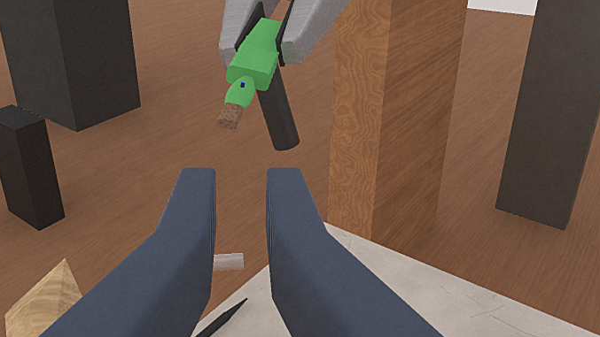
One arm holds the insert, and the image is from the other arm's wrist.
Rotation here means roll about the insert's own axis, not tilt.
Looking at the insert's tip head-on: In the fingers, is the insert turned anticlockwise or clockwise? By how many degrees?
clockwise, 19.6°

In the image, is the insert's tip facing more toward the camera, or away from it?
toward

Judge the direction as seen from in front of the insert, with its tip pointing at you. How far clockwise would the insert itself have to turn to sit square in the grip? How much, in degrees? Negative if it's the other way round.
-19.6
